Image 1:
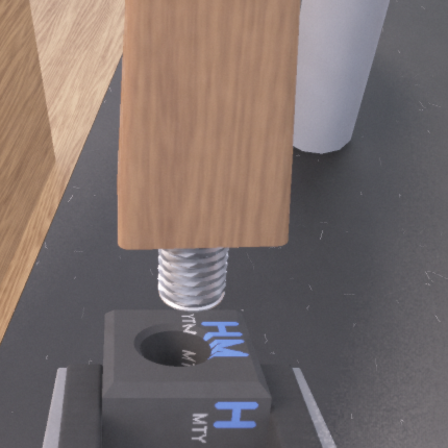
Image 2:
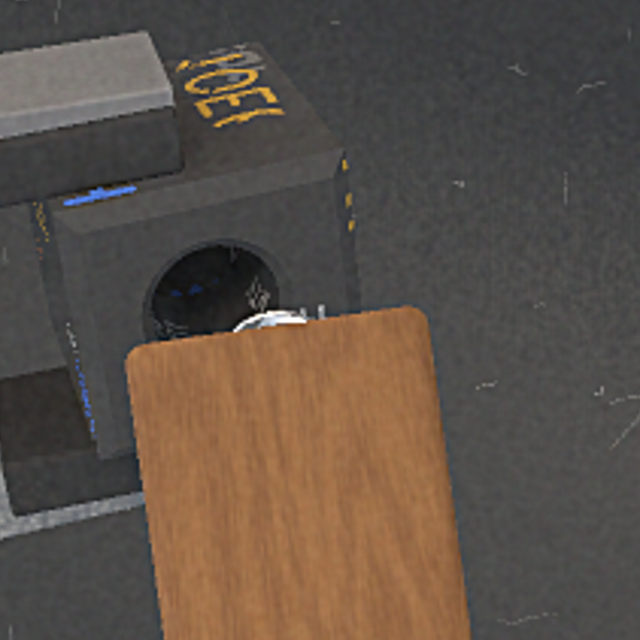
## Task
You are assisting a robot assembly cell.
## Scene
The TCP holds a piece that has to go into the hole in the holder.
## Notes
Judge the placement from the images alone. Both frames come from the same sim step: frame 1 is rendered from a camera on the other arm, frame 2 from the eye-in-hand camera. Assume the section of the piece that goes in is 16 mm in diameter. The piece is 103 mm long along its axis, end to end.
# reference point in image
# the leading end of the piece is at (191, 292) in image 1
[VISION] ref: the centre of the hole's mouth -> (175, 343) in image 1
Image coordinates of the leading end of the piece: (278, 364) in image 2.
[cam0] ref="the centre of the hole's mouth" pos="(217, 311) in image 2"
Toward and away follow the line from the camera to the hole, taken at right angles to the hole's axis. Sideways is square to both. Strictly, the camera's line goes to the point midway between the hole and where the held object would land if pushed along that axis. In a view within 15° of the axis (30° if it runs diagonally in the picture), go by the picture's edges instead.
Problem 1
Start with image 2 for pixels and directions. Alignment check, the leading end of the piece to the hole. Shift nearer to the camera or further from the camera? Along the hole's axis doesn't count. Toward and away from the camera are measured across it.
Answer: Nearer
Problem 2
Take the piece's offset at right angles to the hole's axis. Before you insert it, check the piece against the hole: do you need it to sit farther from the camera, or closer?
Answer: Closer
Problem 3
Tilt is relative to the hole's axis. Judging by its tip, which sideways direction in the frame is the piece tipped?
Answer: Right
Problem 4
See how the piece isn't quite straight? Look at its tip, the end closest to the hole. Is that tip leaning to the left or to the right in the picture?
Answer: Right
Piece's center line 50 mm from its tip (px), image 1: (201, 85)
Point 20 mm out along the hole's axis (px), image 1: (179, 266)
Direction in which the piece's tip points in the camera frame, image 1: [0.03, 0.80, 0.59]
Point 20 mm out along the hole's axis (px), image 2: (254, 380)
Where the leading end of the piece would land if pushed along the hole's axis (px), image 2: (257, 327)
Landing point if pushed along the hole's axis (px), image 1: (189, 333)
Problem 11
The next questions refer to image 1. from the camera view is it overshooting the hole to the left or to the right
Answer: to the right
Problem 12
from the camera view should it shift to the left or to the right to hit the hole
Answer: to the left
